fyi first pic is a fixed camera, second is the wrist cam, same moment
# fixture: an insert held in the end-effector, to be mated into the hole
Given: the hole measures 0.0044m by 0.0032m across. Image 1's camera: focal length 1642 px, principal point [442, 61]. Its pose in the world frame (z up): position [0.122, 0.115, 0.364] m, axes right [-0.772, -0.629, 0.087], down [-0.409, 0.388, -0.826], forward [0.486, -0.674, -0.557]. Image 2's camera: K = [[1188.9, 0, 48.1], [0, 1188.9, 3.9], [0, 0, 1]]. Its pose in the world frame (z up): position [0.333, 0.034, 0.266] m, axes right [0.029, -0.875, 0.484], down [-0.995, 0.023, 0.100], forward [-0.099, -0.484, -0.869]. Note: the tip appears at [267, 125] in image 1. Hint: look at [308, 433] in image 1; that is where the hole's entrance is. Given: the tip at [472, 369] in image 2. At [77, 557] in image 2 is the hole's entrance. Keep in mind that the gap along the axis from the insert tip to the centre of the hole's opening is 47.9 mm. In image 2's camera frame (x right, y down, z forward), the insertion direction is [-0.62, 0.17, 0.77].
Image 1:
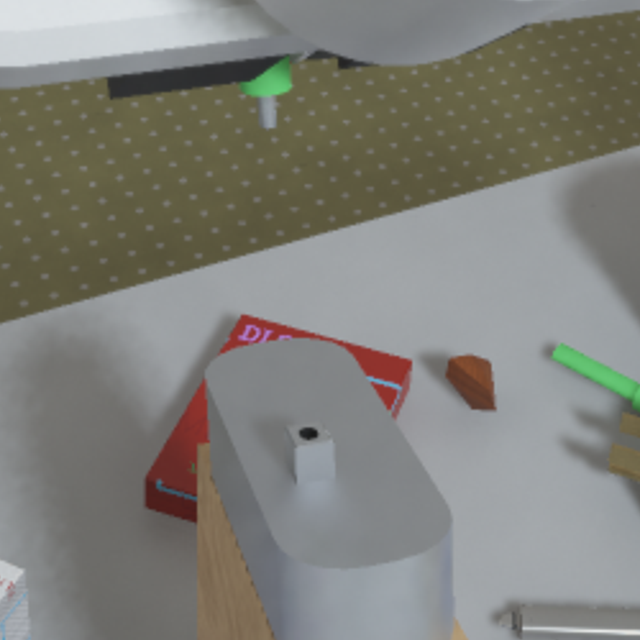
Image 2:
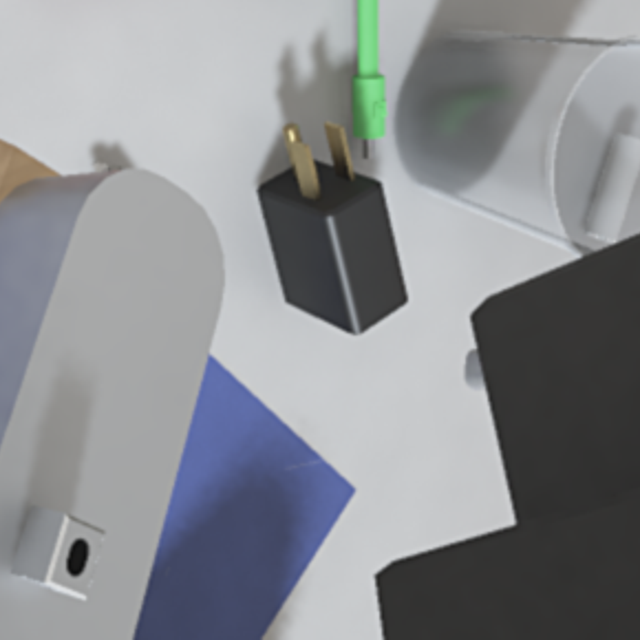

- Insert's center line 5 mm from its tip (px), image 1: [266, 98]
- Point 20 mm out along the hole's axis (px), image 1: [304, 328]
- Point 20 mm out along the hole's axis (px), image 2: [195, 591]
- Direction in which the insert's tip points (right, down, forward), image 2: [-0.60, 0.18, 0.78]
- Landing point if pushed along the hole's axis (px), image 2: [147, 345]
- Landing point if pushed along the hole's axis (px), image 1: [279, 365]
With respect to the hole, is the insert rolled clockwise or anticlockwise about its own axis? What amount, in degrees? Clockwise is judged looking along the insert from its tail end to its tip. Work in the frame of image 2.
Anticlockwise, 5°
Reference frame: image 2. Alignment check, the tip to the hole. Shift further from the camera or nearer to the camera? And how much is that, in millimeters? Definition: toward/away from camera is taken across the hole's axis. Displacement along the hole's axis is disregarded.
Nearer, 6.8 mm
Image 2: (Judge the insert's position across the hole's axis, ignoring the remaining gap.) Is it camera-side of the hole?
No.
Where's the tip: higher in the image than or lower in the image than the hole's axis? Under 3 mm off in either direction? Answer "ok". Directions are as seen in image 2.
Higher
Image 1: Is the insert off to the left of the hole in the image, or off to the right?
It's off to the left.
